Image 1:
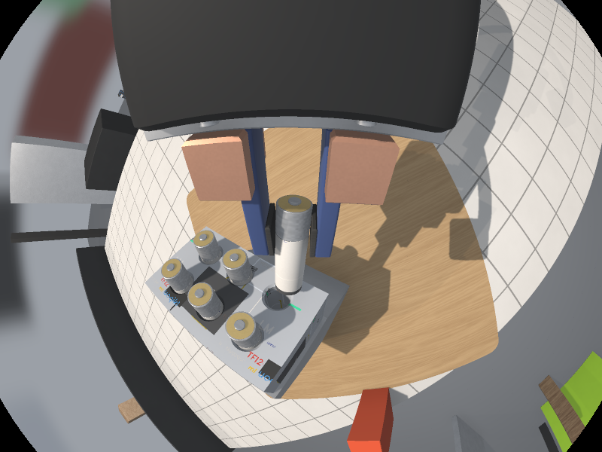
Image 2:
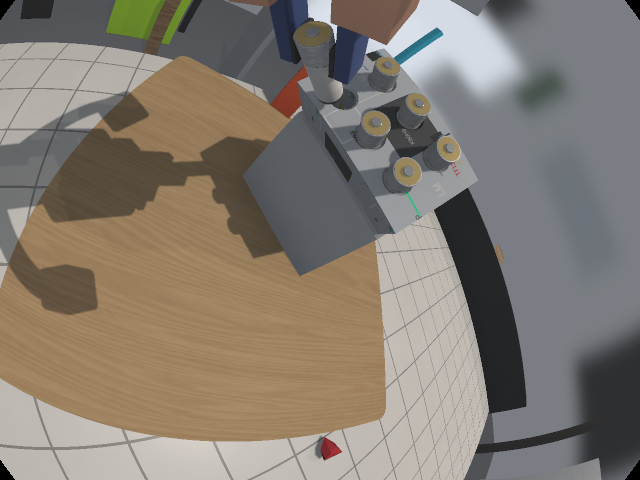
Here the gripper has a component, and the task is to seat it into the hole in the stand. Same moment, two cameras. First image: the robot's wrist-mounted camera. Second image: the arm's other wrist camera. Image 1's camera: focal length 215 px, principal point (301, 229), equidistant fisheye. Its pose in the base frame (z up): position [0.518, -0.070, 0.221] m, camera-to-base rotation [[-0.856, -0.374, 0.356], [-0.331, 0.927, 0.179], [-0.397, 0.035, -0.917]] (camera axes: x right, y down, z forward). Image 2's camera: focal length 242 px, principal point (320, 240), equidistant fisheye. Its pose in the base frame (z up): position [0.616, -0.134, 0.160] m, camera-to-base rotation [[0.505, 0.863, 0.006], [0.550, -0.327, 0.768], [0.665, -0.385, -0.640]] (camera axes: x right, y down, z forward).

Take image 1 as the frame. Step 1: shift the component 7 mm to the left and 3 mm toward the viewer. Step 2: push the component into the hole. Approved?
No. Tilt the component's back end 6 degrees to the left and 8 degrees toward the viewer, pivoting on its tip. Then make that move, and guide it straight in.
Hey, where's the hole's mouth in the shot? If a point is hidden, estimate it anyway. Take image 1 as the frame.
(277, 296)
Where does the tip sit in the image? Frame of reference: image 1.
(288, 285)
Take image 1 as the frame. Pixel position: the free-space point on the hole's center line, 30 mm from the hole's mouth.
(272, 265)
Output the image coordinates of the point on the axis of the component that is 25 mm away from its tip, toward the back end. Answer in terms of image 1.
(290, 250)
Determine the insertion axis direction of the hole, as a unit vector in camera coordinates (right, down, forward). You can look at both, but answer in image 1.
[-0.01, 0.70, 0.71]
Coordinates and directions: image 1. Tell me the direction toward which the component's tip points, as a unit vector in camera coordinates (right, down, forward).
[-0.09, 0.80, 0.60]
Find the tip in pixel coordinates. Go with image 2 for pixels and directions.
(329, 93)
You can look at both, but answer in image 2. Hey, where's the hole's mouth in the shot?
(343, 97)
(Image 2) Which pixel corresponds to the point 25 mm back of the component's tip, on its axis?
(323, 68)
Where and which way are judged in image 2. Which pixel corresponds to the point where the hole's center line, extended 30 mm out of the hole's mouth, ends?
(347, 64)
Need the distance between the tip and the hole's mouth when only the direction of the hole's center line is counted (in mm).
5 mm
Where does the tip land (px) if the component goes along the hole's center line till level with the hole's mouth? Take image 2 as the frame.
(329, 98)
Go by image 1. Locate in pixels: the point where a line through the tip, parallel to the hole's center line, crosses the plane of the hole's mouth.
(288, 289)
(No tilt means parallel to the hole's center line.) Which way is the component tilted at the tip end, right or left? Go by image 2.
Right
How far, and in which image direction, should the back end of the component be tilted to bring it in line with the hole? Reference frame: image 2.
7° to the right
